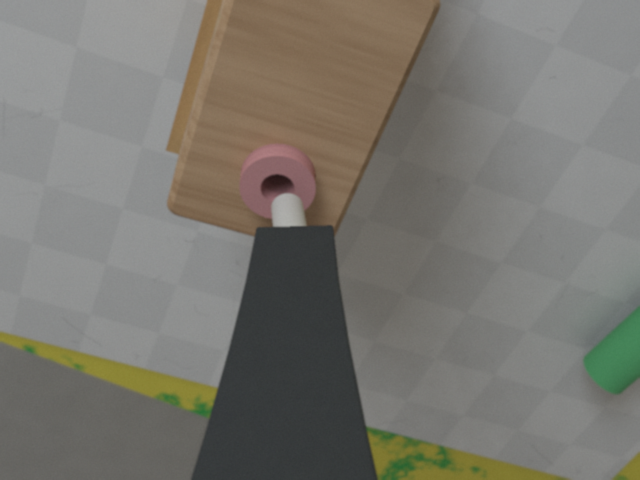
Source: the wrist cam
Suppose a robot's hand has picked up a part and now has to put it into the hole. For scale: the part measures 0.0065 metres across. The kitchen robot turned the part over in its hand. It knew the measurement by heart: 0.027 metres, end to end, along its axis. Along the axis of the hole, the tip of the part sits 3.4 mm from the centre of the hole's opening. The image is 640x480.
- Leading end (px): [287, 207]
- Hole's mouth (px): [277, 188]
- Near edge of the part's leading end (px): [287, 193]
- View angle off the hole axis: 34°
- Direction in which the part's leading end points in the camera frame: [-0.10, -0.56, 0.82]
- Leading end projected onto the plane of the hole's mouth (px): [287, 197]
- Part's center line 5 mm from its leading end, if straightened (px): [286, 221]

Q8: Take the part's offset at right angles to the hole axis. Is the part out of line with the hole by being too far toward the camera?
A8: No

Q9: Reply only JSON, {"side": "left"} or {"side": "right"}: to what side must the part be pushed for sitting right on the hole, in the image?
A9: {"side": "left"}

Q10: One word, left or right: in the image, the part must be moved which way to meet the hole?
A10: left

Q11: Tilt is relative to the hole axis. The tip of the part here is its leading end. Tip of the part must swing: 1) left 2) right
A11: 2

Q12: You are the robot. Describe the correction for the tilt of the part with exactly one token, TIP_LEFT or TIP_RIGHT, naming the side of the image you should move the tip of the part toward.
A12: TIP_RIGHT
